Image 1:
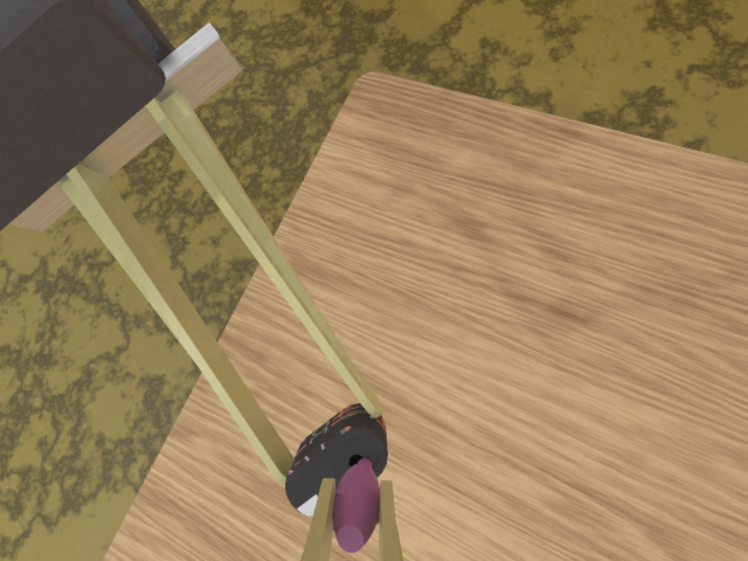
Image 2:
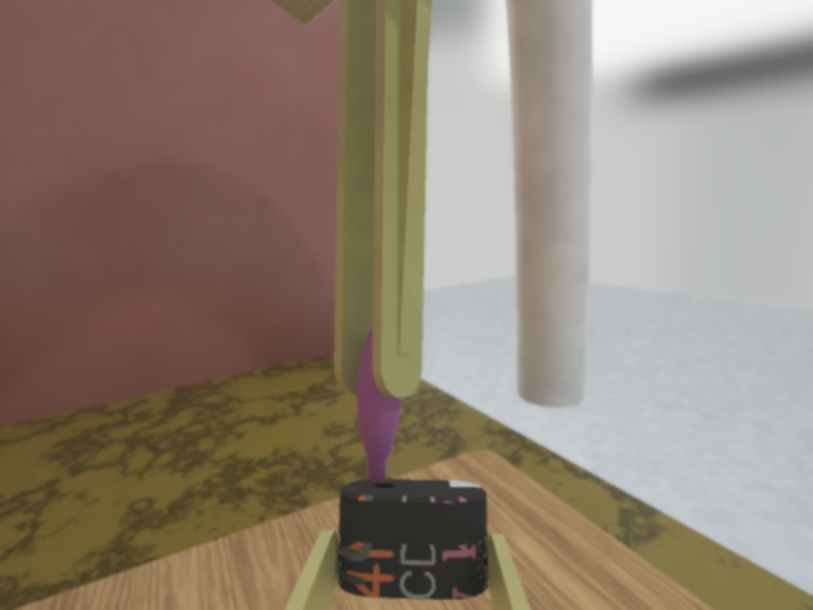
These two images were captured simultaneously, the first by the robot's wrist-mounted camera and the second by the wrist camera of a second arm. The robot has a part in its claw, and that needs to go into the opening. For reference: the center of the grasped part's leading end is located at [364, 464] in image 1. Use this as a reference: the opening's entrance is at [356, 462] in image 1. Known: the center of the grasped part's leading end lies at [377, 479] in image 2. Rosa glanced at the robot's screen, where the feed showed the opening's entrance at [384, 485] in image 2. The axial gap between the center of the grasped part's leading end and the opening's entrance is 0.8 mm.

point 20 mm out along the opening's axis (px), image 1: [352, 512]
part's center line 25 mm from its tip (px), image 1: [352, 524]
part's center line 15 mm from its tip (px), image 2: [379, 401]
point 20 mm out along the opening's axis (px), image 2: [386, 380]
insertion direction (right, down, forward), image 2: [-0.01, 0.99, -0.16]
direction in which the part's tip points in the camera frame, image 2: [-0.02, 1.00, -0.08]
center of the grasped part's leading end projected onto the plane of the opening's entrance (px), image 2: [377, 483]
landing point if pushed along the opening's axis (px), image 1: [365, 462]
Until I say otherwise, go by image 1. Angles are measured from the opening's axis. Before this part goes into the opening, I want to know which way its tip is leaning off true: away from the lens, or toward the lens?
Away from the lens
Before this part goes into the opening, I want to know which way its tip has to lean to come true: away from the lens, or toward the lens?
Toward the lens
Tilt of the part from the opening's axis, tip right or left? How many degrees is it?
right, 4°
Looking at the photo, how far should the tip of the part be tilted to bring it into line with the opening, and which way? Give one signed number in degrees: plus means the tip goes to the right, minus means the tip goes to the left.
-4°
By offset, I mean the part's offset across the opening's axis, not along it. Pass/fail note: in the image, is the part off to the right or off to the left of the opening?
Off to the right
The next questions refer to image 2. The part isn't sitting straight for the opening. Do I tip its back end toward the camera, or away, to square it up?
Away
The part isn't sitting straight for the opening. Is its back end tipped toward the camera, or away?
Toward
